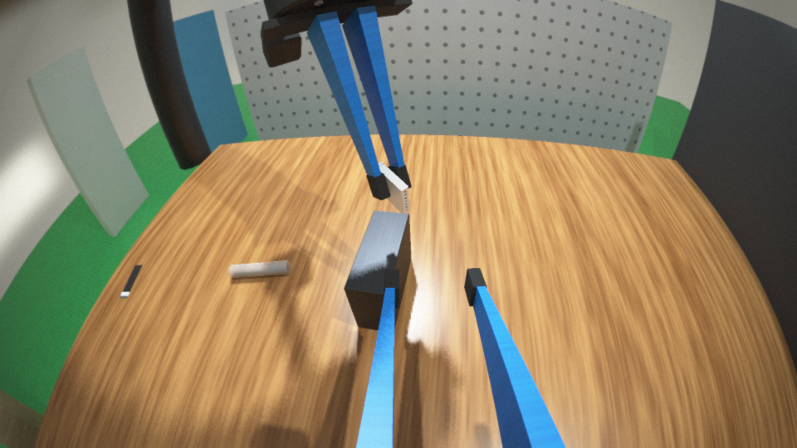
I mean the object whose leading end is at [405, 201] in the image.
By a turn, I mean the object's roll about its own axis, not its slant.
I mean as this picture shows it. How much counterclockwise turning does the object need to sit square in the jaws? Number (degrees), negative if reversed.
-5
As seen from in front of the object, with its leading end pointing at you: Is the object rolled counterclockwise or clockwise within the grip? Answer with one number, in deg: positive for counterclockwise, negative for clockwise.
5
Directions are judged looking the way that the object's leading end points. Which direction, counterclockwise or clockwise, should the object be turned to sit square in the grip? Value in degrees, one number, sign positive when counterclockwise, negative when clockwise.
5
